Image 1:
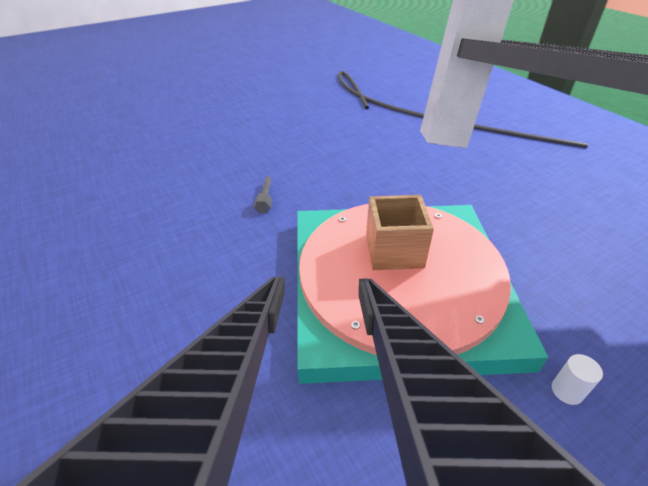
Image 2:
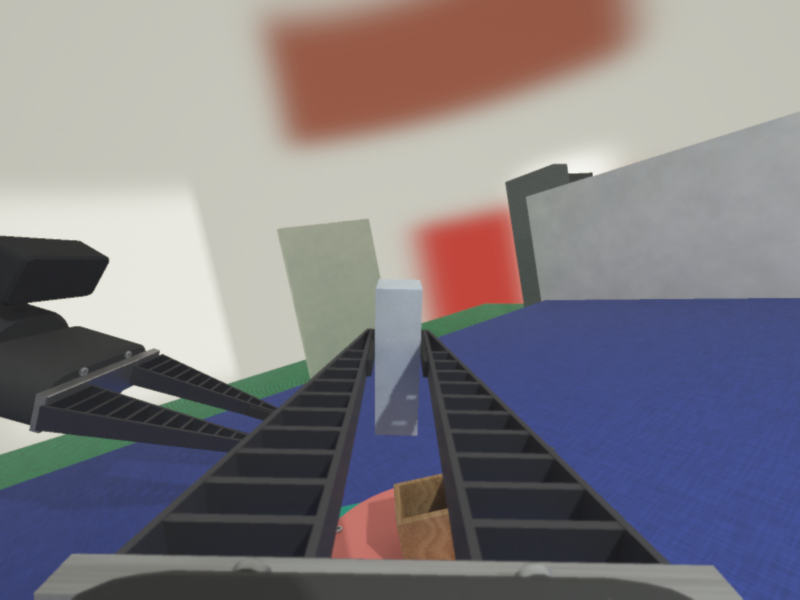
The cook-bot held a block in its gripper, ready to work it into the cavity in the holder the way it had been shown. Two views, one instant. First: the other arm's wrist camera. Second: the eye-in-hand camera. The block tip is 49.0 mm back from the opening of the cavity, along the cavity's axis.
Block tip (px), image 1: (442, 140)
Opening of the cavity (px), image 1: (400, 211)
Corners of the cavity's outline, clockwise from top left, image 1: (374, 199), (417, 197), (427, 225), (381, 226)
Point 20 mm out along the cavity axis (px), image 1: (404, 182)
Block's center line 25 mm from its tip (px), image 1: (457, 86)
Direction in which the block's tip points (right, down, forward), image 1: [-0.13, 0.85, 0.51]
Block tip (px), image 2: (396, 423)
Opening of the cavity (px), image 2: (424, 495)
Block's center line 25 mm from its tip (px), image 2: (397, 375)
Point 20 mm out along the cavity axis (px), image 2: (417, 461)
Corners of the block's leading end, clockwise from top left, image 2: (378, 412), (414, 413), (416, 435), (375, 435)
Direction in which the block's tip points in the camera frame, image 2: [-0.02, 0.97, 0.24]
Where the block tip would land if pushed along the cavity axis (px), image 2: (415, 517)
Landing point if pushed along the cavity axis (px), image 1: (426, 217)

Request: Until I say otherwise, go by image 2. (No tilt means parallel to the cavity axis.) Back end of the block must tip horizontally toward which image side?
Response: Left

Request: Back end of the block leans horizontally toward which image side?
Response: Right

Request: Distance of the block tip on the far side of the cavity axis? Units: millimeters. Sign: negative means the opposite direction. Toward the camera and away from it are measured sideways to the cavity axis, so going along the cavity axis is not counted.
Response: -13.9

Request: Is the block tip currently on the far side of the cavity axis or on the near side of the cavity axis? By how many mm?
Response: Near side, 13.9 mm

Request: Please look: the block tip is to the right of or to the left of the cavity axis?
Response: Left

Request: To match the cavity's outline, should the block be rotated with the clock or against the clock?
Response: against

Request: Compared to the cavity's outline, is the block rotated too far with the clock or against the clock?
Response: with

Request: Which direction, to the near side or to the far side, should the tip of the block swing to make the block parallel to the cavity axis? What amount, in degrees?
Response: Near side, 9°

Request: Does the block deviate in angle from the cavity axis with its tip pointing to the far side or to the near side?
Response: Far side

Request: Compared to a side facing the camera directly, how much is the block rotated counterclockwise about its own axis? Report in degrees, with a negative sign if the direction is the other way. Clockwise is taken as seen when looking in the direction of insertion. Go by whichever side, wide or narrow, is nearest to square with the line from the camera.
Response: 0

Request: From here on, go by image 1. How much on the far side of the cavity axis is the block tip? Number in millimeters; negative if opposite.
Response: -2.0

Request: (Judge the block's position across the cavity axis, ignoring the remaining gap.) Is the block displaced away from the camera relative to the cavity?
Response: No

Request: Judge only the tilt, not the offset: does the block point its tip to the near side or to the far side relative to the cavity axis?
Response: Near side

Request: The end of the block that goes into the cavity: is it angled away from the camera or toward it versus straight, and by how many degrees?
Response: Toward the camera, 13°
